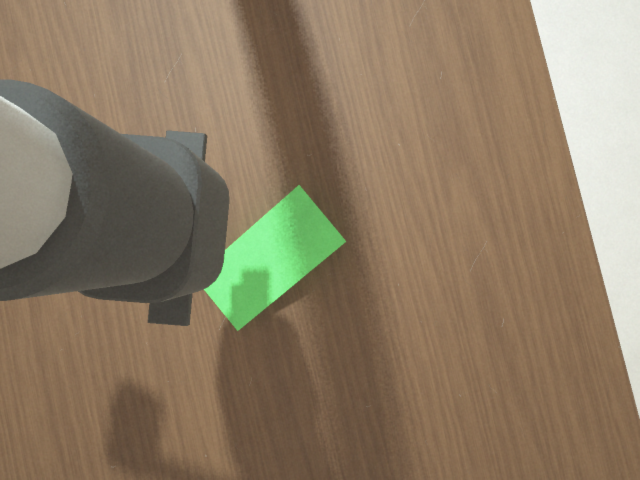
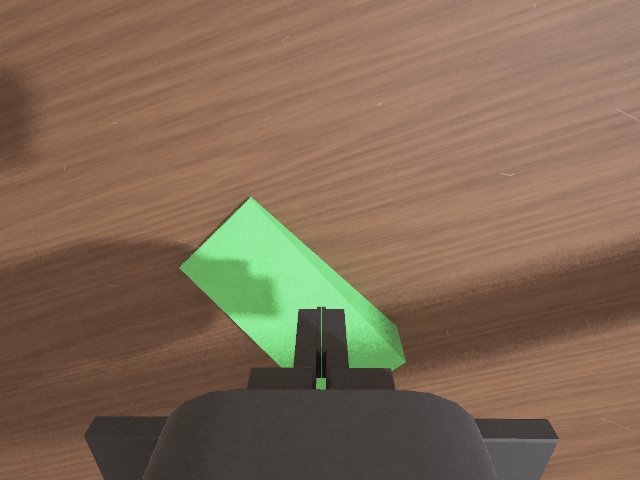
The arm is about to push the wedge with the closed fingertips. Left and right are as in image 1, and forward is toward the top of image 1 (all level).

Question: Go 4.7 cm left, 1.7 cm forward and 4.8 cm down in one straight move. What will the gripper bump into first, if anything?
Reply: Nothing
